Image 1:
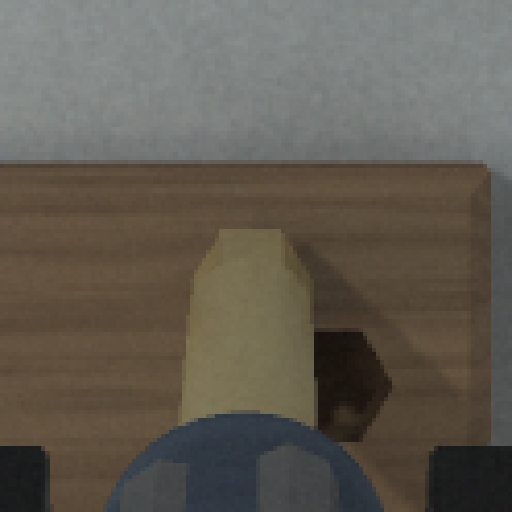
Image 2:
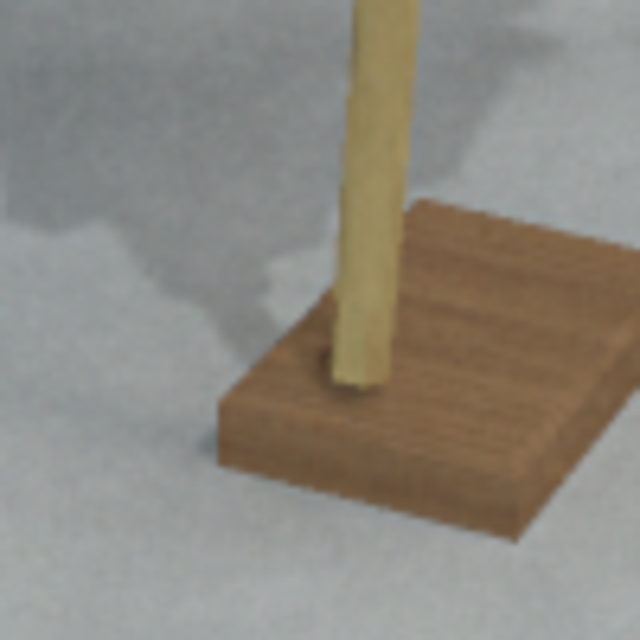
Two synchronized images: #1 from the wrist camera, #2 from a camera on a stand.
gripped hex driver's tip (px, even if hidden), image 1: [251, 276]
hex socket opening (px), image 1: [328, 385]
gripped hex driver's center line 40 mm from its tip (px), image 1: [246, 462]
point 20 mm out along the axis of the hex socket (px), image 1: [335, 427]
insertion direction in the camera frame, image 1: [-0.05, -0.01, 1.00]
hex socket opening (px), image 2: [347, 358]
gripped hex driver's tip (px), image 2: [359, 377]
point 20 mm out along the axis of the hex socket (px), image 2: [346, 208]
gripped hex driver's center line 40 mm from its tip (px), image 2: [383, 45]
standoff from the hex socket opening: 3 mm
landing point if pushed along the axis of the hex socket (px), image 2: [359, 396]
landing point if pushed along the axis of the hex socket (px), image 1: [251, 273]
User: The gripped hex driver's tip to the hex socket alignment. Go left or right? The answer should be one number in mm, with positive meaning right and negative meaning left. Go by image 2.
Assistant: -1
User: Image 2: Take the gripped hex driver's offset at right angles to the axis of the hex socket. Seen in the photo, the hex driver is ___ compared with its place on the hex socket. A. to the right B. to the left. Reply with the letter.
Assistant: A
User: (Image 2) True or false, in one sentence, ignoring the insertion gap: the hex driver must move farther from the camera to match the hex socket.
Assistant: True, it must move farther from the camera.
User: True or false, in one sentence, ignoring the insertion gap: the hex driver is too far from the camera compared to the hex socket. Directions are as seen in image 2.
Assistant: False, it is not too far from the camera.
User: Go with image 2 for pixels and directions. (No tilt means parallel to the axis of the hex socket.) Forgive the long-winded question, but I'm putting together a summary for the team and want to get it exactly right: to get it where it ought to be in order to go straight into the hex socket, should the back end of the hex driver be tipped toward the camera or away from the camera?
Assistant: Toward
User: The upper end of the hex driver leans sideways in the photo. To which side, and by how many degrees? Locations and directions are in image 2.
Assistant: Right, 4°
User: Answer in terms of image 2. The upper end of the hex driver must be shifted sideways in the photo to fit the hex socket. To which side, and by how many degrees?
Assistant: Left, 4°
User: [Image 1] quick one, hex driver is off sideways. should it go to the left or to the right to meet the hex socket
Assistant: to the right
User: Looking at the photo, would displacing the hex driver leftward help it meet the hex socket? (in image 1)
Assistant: No
